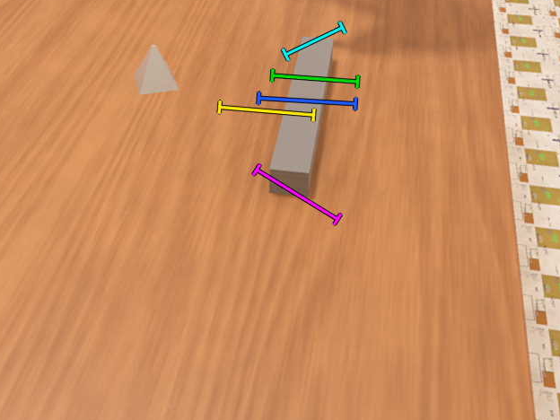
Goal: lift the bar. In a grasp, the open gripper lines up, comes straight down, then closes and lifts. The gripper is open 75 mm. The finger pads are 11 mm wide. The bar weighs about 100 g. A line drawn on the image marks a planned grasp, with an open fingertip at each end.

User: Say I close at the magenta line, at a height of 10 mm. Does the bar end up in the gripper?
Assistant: No
